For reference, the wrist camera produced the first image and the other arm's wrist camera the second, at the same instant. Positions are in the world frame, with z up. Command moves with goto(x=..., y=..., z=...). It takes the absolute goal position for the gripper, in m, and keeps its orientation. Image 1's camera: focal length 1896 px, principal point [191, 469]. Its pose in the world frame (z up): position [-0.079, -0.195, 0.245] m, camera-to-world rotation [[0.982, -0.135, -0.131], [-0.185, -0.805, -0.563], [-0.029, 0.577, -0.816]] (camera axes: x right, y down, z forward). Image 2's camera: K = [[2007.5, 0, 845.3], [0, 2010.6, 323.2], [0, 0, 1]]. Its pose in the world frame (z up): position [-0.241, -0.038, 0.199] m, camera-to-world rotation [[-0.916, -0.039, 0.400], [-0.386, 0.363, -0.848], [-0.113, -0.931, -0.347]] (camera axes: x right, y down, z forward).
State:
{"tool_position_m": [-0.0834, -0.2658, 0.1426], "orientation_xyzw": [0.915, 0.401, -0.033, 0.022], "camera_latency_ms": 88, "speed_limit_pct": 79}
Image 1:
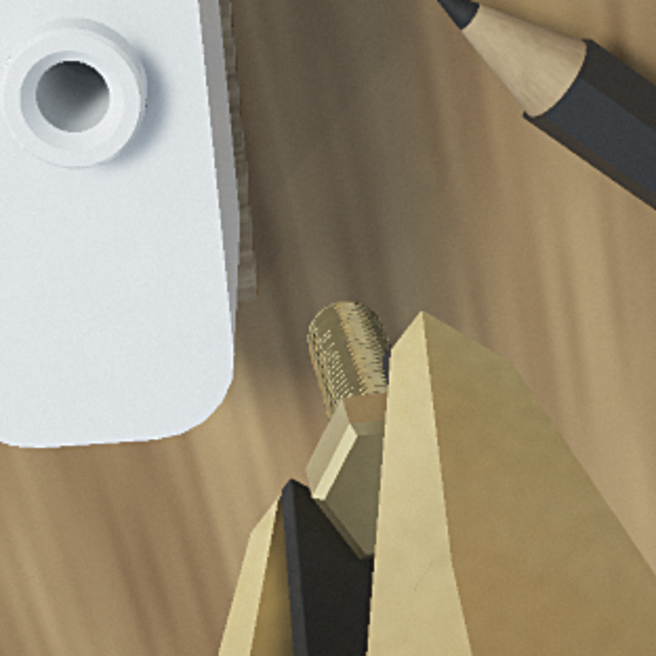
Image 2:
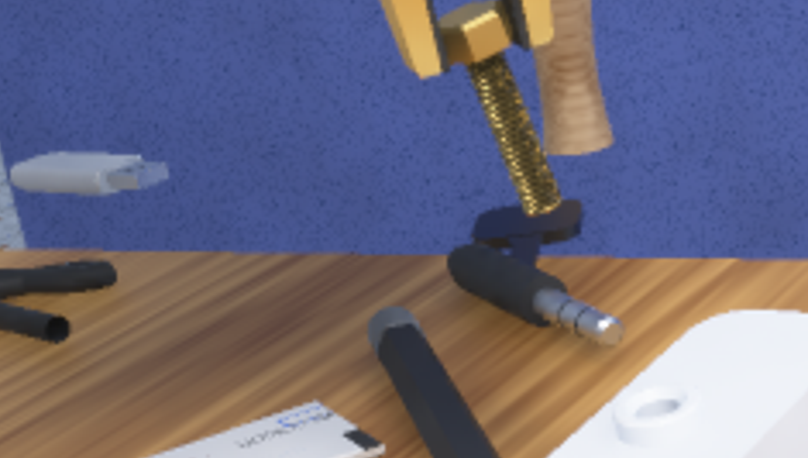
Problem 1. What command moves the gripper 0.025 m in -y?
goto(x=-0.0834, y=-0.2908, z=0.1426)
